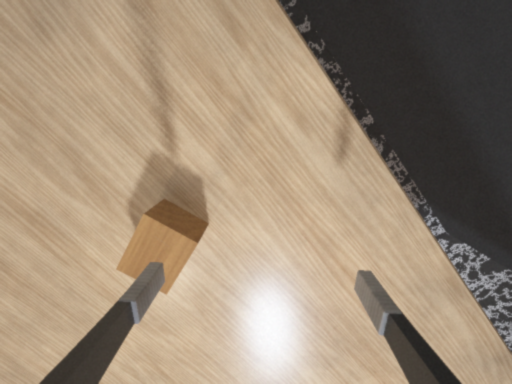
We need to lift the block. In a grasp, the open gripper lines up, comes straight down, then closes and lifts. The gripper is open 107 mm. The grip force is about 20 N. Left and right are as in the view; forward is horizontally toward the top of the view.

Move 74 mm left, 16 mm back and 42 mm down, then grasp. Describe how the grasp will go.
It's held firmly, and lifts cleanly.

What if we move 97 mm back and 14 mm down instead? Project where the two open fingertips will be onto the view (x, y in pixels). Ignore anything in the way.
[188, 369] and [330, 376]

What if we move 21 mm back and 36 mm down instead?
[188, 264] and [332, 270]

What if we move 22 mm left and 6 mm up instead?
[120, 278] and [318, 286]

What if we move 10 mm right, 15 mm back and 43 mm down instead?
[203, 253] and [342, 258]

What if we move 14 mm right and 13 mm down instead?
[195, 258] and [369, 265]
